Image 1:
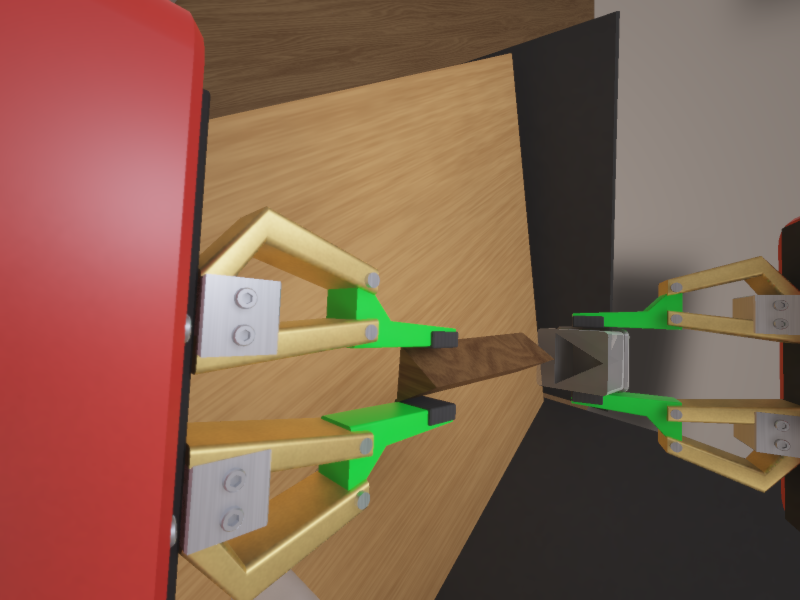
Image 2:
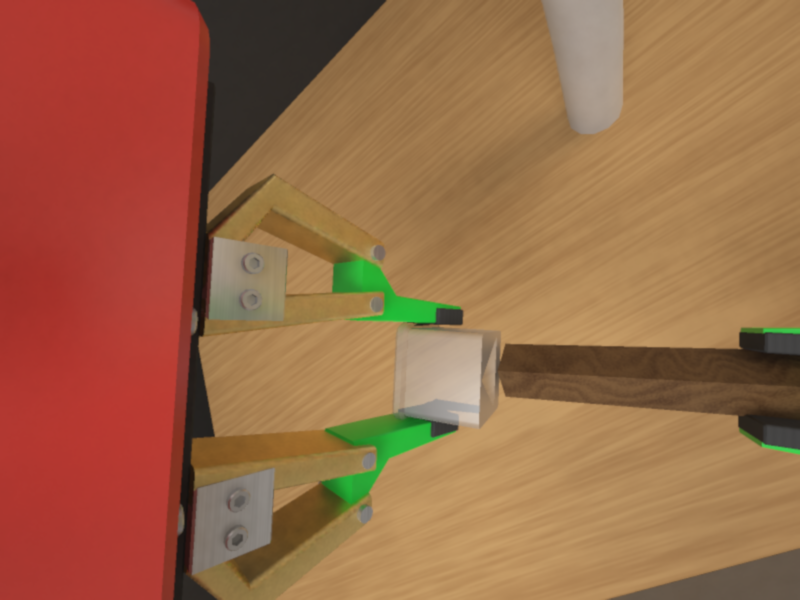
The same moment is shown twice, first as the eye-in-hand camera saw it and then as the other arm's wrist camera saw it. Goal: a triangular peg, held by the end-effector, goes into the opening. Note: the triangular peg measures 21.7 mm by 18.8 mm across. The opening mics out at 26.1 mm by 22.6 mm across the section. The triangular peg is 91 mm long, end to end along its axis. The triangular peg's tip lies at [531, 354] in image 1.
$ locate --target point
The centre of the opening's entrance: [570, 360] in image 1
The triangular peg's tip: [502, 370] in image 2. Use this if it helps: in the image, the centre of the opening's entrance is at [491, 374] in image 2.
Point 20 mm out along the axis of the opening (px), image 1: [552, 362]
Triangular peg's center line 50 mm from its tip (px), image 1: [477, 365]
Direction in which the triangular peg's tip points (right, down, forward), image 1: [0.73, 0.01, 0.69]
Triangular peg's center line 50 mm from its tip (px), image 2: [652, 378]
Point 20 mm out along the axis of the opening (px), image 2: [552, 381]
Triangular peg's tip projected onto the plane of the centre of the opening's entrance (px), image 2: [500, 370]
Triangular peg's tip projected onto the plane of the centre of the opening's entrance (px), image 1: [531, 354]
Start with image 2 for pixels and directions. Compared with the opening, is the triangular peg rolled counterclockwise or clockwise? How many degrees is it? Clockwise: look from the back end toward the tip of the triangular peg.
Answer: Clockwise, 6 deg
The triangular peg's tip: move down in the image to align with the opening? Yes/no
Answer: Yes
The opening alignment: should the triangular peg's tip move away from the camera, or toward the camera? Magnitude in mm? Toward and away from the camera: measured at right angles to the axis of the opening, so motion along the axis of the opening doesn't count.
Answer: Toward, 19.7 mm
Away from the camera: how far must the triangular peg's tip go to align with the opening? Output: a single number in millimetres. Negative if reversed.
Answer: -19.7
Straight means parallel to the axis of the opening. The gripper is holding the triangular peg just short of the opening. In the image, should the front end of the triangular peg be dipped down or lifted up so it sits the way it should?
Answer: up
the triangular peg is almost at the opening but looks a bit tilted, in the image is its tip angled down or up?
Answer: its tip is angled down.
